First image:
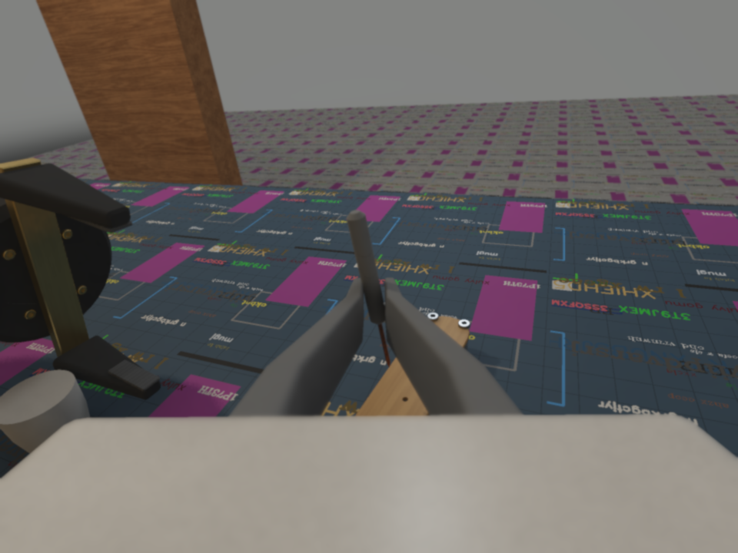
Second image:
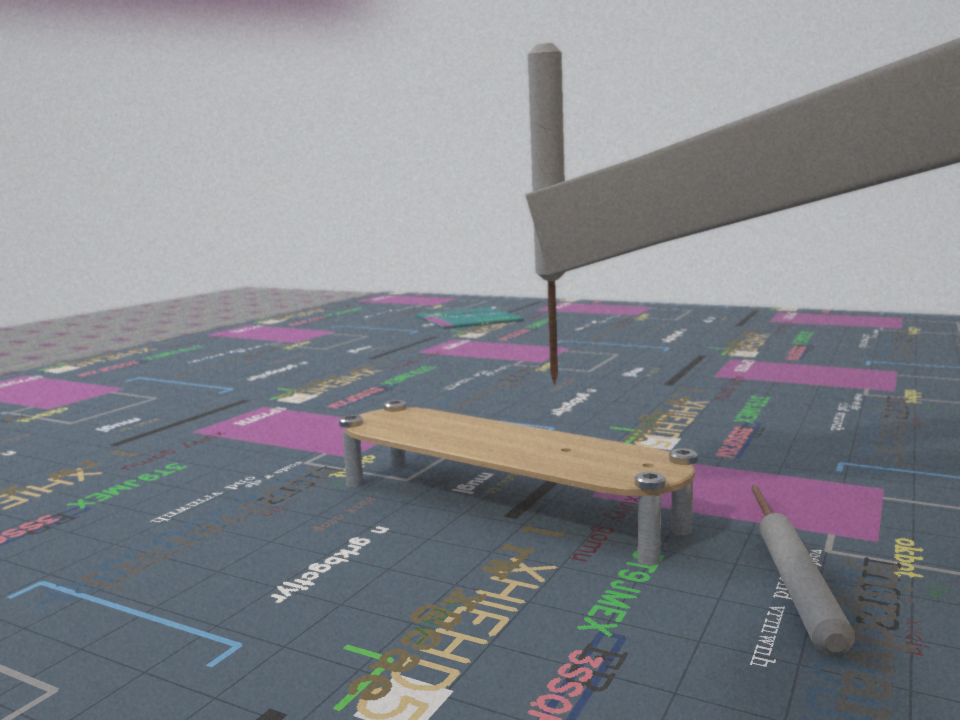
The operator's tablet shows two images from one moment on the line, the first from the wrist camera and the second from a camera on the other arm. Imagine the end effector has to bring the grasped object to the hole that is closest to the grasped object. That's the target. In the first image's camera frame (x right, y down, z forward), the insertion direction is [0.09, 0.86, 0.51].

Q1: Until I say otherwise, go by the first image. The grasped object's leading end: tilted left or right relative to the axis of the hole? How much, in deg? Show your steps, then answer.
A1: Leading end at [389, 367]
50 mm back along its center line: [368, 273]
If it were straight, that would be at [380, 273]
The difference has a component of 12.1 px left
At about 2.5 px/mm, that's 12.1 / 2.5 = 4.8 mm
Its top leans asin(4.8 / 50) = 6° that way, so its leading end points right
So: right, 6°

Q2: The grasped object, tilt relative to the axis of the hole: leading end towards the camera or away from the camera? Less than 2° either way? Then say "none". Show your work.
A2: Leading end at [389, 367]
50 mm back along its center line: [368, 273]
If it were straight, that would be at [380, 273]
The difference has a component of 1.0 px away from the camera
At about 1.26 px/mm, that's 1.0 / 1.26 = 0.8 mm
Its top leans asin(0.8 / 50) = 1° that way, so its leading end points towards the camera
So: none

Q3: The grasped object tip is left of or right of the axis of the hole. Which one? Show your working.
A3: Leading end at [389, 367], hole at [405, 399]
Gap along the axis ≈ 18.5 mm
Pushed straight in, it lands at [392, 395]
Its miss has a component of 12.8 px left
Scale that way ≈ 2.1 px/mm
Offset = 12.8 / 2.1 = 6.1 mm
So: left

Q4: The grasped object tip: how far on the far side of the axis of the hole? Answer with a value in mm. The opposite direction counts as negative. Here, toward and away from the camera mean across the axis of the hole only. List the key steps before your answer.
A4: The first image: leading end at [389, 367], hole at [405, 399]
The second image: leading end at [554, 384], hole at [566, 449]
Let g be the gap along the axis, d the offset away from the first image's camera, and s the offset to the right in the first image
s ≈ -6.1 mm
In the first image it looks 14.5 mm out along the axis: 0.68 g + 0.73 d + 0.02 s = 14.5
In the second image it looks 15.6 mm out along the axis: 0.95 g + 0.32 s = 15.6
Solving: g = 18.5 mm, d = 2.8 mm
So: +2.8
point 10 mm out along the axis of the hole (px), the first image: [404, 383]
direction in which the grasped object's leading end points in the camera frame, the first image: [0.19, 0.85, 0.49]
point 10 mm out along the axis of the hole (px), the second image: [566, 411]
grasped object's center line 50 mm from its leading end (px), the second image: [548, 172]
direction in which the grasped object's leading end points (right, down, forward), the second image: [0.06, 0.95, 0.30]
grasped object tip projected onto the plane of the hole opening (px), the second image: [555, 457]

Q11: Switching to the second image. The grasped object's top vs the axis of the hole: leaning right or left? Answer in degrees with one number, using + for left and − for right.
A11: +1
